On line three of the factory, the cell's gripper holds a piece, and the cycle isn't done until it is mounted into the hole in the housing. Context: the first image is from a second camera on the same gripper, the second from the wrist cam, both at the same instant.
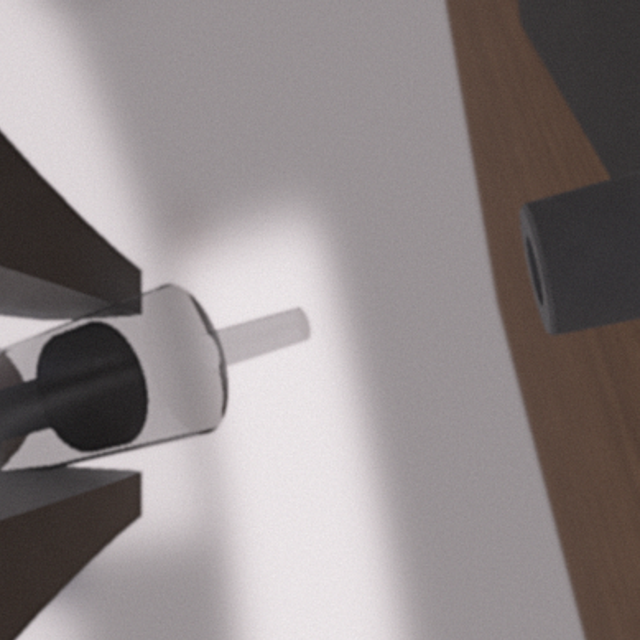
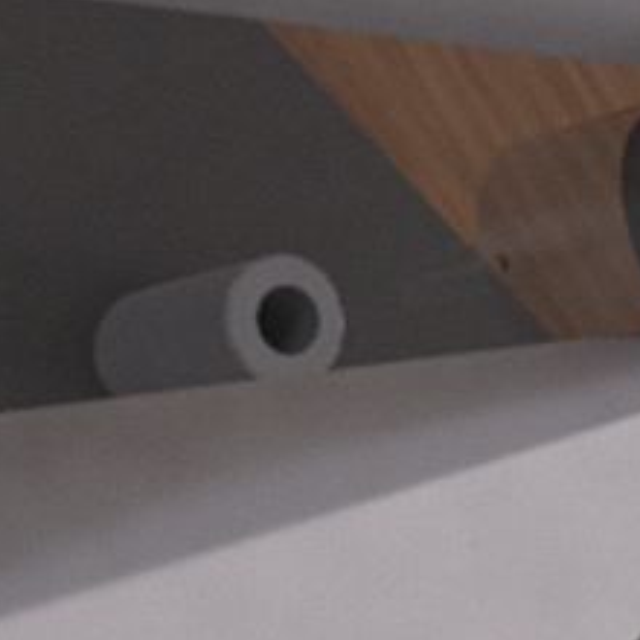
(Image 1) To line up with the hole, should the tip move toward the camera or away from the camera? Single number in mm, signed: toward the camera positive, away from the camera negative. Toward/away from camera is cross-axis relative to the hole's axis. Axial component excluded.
-4
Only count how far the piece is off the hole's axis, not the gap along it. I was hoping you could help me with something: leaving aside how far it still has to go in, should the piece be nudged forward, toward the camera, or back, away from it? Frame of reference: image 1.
back
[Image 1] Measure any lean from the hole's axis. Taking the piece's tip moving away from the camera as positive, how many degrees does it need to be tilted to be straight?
7.6°
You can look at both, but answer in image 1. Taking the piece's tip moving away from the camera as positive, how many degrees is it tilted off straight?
-7.6°
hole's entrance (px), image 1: [534, 271]
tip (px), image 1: [303, 323]
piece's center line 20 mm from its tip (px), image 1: [164, 366]
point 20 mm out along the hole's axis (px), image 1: [343, 317]
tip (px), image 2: [412, 285]
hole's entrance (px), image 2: [288, 319]
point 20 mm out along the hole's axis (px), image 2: [417, 290]
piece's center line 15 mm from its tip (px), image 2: [542, 251]
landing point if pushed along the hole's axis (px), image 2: [254, 322]
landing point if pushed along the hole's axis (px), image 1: [537, 265]
